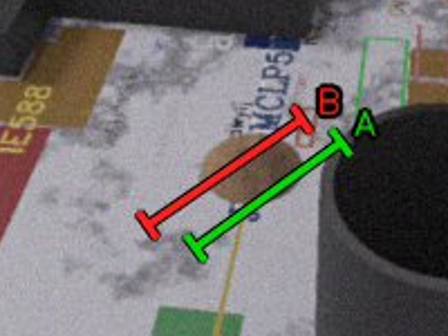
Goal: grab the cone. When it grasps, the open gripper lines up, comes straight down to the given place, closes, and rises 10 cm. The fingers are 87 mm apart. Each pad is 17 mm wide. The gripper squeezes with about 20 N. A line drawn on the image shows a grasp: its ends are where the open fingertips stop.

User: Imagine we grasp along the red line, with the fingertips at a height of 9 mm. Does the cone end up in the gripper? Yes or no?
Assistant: No
